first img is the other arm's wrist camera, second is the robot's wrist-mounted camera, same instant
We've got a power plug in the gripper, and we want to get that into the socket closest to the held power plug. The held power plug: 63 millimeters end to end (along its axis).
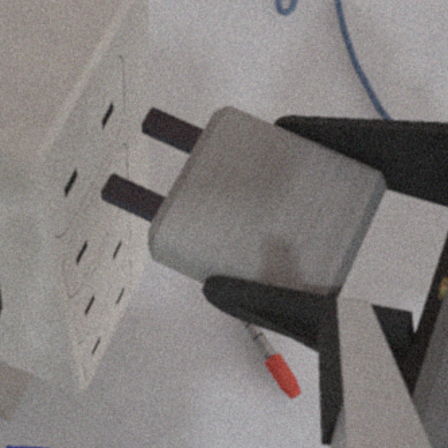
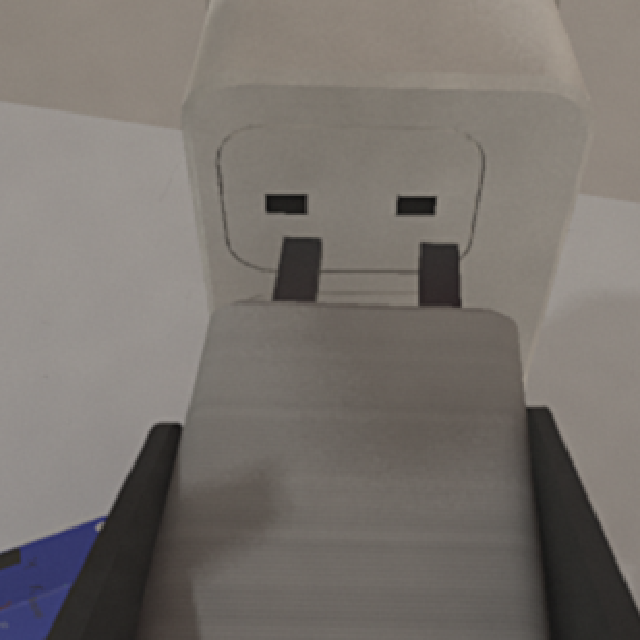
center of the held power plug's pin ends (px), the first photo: [126, 151]
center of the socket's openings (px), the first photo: [89, 148]
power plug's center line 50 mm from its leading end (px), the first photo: [305, 233]
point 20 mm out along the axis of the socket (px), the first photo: [161, 175]
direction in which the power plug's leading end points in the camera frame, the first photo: [-0.90, -0.42, 0.14]
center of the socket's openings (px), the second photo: [351, 205]
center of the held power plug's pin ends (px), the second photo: [371, 246]
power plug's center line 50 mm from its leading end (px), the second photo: [350, 568]
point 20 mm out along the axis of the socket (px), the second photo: [351, 297]
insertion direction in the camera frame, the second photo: [-0.07, -0.64, 0.76]
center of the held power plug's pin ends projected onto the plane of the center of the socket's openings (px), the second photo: [370, 208]
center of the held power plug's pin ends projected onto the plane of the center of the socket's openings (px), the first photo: [95, 140]

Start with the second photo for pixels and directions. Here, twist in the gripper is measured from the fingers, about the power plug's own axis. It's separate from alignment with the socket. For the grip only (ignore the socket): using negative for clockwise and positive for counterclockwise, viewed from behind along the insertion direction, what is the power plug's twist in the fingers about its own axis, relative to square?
-2°

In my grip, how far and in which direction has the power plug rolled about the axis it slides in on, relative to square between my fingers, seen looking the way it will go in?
2° clockwise

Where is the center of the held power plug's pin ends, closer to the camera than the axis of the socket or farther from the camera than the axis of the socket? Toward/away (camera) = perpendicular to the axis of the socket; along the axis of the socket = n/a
farther

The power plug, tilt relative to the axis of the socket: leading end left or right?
right

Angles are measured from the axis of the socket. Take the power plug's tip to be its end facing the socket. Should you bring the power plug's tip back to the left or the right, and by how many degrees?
The left, 4°

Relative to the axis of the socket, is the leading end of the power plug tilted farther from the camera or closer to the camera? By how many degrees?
closer, 1°

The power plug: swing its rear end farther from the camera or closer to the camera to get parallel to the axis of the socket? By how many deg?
closer, 1°
